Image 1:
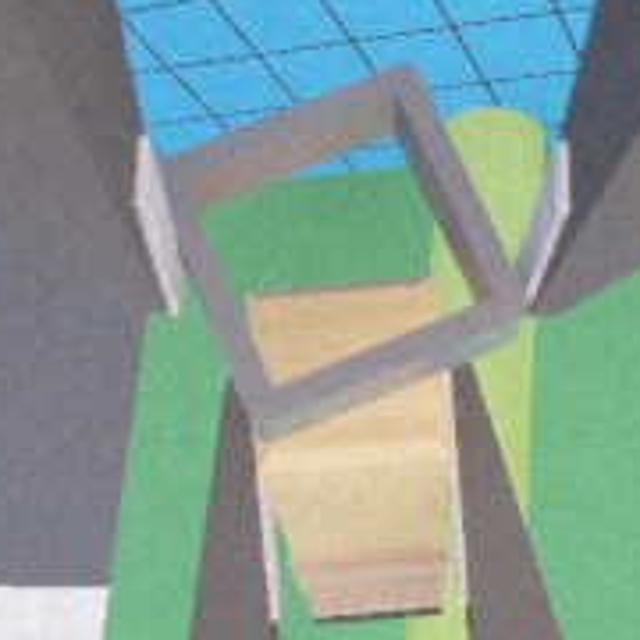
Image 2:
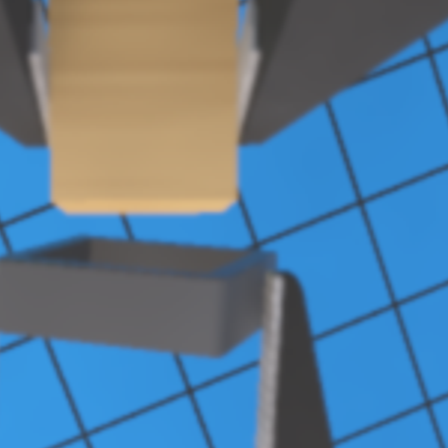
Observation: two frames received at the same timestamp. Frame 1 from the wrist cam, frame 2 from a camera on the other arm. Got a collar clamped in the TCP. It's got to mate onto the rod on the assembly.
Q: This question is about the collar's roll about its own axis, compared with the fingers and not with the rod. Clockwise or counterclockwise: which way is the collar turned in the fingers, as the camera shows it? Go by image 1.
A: counterclockwise
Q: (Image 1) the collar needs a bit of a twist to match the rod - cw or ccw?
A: cw
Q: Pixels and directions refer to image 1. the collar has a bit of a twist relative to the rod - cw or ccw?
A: ccw
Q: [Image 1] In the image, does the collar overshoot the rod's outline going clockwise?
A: No.
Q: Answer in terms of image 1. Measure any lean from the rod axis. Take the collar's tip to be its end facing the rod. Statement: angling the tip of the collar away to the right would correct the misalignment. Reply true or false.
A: true
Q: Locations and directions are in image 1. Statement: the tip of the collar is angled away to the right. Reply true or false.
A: false
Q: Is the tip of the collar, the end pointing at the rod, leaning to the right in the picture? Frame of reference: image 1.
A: No
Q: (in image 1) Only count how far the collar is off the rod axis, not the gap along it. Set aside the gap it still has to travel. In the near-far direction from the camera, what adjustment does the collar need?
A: Move it nearer the camera.
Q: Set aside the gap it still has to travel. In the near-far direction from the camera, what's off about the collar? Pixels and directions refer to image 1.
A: It's too far from the camera.
